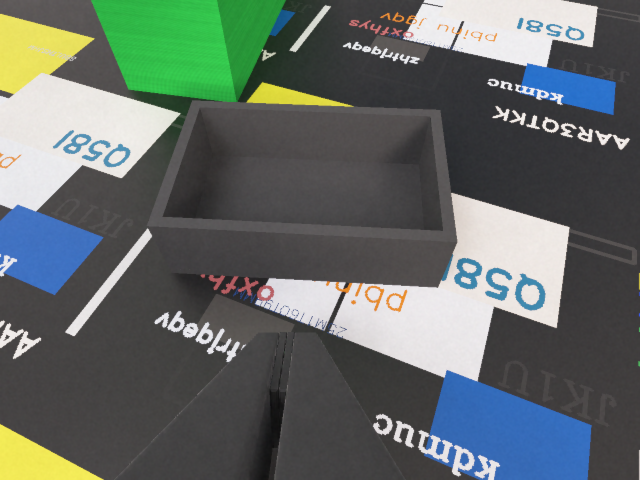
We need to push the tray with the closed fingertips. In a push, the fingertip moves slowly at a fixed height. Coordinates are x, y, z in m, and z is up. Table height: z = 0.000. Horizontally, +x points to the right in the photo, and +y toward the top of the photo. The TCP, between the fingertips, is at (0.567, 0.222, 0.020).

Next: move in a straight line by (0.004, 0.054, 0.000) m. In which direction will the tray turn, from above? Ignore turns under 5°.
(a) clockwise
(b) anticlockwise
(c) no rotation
c
